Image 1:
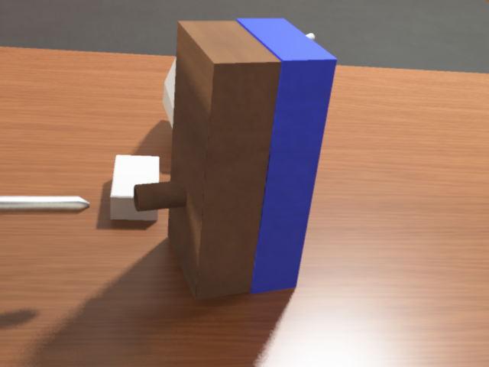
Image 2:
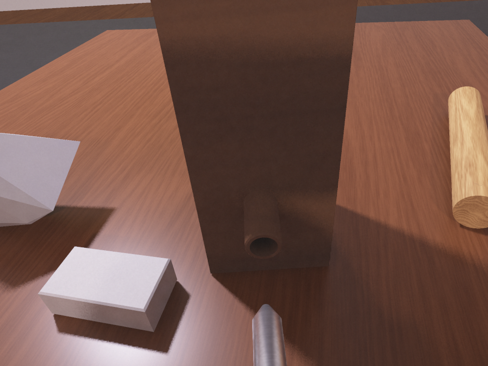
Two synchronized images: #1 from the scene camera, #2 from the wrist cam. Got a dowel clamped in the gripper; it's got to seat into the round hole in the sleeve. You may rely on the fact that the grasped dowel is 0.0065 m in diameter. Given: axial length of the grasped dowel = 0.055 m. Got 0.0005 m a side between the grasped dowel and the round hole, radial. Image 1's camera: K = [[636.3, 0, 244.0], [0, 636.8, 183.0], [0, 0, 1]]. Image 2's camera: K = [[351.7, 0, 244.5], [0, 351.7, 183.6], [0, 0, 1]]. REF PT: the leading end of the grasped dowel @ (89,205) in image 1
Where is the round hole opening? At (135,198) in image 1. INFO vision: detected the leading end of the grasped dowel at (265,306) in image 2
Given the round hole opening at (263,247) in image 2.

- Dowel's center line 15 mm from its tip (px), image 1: (45,205)
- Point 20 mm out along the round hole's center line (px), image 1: (79,203)
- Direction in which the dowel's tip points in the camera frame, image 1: [0.92, 0.01, 0.40]
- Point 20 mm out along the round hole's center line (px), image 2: (269,316)
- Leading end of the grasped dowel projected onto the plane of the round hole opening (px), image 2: (261,251)
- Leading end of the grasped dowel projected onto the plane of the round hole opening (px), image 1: (135,200)
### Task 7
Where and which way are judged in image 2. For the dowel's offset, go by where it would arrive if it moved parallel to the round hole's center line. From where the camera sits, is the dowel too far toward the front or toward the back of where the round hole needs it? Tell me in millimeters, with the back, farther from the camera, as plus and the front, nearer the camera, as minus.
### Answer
+1 mm
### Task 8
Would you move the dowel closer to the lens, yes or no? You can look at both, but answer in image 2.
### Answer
Yes
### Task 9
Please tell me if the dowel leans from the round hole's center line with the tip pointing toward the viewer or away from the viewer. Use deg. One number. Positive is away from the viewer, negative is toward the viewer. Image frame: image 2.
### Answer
+7
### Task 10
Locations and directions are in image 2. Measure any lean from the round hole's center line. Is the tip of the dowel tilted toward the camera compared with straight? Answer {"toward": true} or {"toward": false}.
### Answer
{"toward": false}
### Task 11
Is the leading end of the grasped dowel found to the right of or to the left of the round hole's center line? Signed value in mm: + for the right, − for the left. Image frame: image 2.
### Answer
-1
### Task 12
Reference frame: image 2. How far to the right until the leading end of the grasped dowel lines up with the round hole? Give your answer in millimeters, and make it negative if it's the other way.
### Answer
+1
